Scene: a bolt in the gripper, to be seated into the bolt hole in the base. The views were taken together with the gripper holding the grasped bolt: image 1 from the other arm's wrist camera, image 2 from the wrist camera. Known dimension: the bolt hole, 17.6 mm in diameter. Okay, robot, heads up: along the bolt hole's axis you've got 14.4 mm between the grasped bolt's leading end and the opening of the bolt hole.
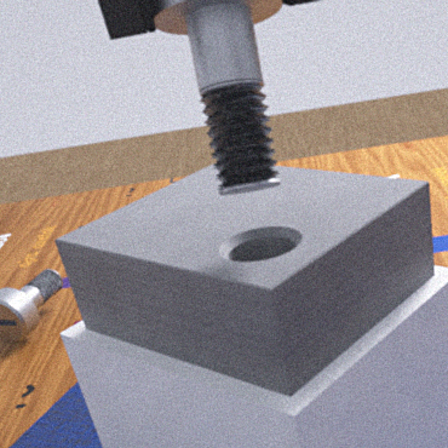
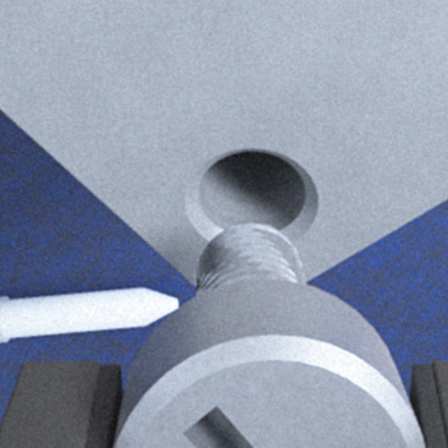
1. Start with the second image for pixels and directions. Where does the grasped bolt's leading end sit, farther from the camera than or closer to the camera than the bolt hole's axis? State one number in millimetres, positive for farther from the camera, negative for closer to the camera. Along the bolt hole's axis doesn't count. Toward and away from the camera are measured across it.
1.2

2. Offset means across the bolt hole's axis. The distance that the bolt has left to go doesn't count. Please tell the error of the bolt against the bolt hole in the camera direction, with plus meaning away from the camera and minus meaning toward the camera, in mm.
+1.2 mm

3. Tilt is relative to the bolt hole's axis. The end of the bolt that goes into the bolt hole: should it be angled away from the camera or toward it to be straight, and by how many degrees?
Toward the camera, 22°

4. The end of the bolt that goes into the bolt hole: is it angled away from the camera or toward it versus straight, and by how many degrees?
Away from the camera, 22°

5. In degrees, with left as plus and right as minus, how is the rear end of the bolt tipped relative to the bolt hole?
-3°

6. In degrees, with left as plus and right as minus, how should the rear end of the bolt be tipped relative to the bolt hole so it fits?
+3°
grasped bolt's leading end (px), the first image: [250, 190]
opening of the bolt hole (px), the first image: [260, 243]
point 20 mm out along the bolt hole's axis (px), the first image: [245, 166]
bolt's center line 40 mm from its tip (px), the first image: [218, 16]
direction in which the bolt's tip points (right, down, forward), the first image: [0.17, 0.97, 0.18]
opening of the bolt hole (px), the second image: [251, 202]
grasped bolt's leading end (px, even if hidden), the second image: [249, 272]
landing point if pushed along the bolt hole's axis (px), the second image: [250, 208]
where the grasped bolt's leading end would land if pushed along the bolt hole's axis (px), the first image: [260, 245]
